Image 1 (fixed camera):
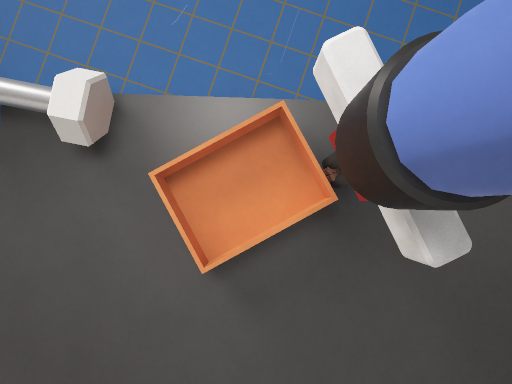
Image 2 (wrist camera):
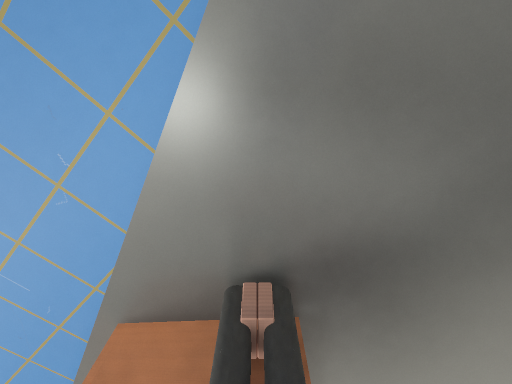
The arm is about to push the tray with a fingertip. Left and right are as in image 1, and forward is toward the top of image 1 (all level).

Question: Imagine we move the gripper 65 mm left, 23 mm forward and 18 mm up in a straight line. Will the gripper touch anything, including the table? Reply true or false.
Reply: true
